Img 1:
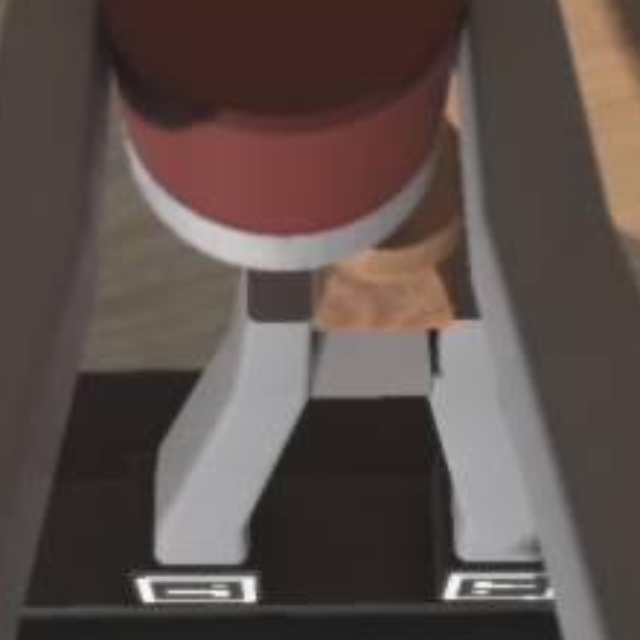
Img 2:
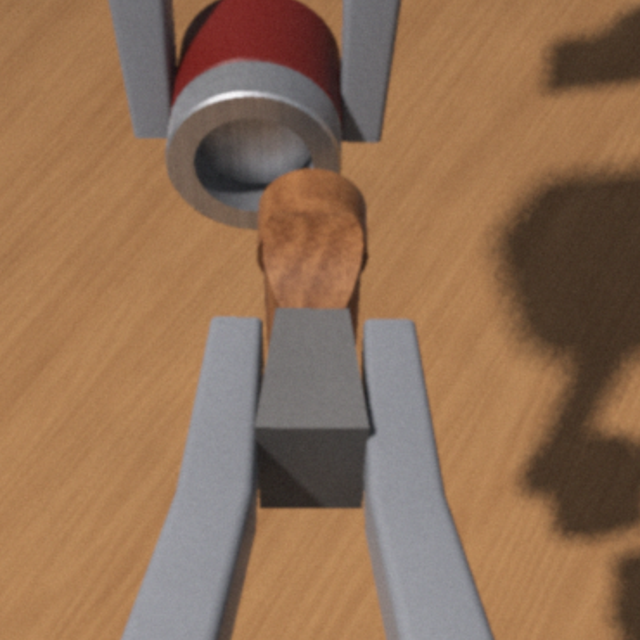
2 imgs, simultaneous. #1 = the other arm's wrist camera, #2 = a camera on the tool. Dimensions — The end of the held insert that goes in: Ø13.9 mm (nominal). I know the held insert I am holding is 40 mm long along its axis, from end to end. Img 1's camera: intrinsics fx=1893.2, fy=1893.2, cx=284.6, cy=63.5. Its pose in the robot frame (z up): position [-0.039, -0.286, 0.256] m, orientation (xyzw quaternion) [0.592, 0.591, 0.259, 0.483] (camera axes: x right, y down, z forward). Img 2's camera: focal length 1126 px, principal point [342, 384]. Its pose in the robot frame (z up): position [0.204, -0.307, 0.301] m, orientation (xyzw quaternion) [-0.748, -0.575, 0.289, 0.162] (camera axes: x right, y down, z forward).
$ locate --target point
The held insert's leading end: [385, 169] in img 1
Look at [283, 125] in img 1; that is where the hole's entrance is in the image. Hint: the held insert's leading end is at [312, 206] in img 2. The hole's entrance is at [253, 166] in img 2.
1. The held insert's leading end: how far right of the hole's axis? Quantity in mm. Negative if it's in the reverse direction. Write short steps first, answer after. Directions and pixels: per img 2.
Tip at [312, 206], hole at [253, 166]
Gap along the axis ≈ 7.8 mm
Pushed straight in, it lands at [313, 166]
Its miss has a component of 59.5 px right
Scale that way ≈ 7.52 px/mm
Offset = 59.5 / 7.52 = 7.9 mm
=> 7.9
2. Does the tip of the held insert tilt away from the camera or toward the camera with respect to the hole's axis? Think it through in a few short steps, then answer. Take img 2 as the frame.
If it were straight, the held insert would be seen about 42° from end-on
It's seen about 46° from end-on
Its tail end leans 46 - 42 = 4° away from the camera, so its tip points toward the camera
=> Toward
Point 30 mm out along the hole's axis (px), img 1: [285, 271]
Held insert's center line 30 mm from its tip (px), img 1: [373, 282]
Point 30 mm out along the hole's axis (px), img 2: [242, 334]
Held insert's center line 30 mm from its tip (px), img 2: [311, 397]
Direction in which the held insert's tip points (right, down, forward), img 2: [-0.01, -0.81, 0.58]
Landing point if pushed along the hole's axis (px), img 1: [389, 127]
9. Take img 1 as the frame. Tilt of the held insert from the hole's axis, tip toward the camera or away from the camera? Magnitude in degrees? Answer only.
Toward, 4°
